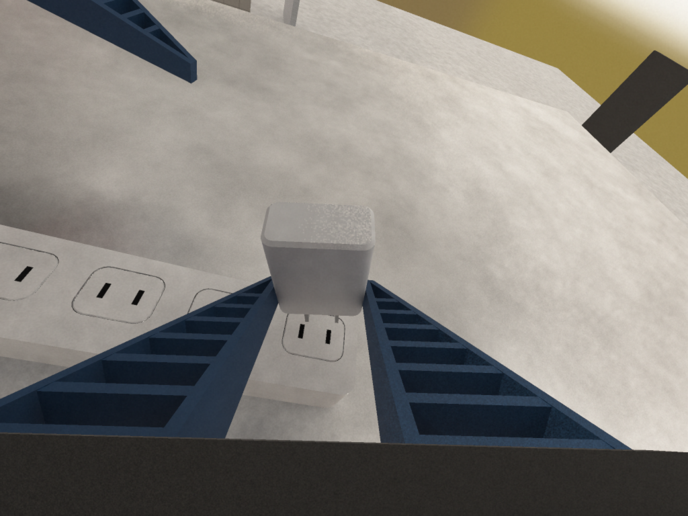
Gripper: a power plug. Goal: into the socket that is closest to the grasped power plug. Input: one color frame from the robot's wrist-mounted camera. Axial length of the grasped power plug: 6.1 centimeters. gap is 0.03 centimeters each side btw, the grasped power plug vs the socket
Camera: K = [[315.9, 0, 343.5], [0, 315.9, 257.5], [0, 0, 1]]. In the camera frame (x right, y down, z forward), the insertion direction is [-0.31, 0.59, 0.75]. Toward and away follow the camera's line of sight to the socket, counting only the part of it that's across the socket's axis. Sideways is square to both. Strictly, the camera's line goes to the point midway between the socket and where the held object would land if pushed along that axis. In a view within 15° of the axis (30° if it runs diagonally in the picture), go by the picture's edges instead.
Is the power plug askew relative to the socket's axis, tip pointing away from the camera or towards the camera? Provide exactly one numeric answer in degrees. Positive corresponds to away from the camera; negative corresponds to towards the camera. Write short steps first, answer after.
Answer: Tip at (322, 316)
50 mm back along its center line: (320, 247)
If it were straight, that would be at (362, 245)
The difference has a component of 19.0 px towards the camera
At about 2.33 px/mm, that's 19.0 / 2.33 = 8.2 mm
Its back end leans asin(8.2 / 50) = 9° that way, so its tip points away from the camera
Final answer: 9
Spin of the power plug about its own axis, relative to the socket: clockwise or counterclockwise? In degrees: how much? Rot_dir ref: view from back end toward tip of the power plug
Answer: 4° counterclockwise
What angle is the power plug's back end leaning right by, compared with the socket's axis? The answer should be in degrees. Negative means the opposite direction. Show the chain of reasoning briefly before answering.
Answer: Tip at (322, 316)
50 mm back along its center line: (320, 247)
If it were straight, that would be at (362, 245)
The difference has a component of 35.0 px left
At about 3.19 px/mm, that's 35.0 / 3.19 = 11.0 mm
Its back end leans asin(11.0 / 50) = 13° that way, so its tip points right
Final answer: -13
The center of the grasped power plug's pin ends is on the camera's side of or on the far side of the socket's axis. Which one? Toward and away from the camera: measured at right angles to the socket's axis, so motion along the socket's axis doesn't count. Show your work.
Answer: Tip at (322, 316), socket at (315, 333)
Gap along the axis ≈ 11.1 mm
Pushed straight in, it lands at (316, 326)
Its miss has a component of 6.6 px away from the camera
Scale that way ≈ 1.98 px/mm
Offset = 6.6 / 1.98 = 3.3 mm
Final answer: Far side
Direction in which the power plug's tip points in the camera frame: [-0.04, 0.57, 0.82]
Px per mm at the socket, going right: 2.2
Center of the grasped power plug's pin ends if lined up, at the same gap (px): (321, 323)
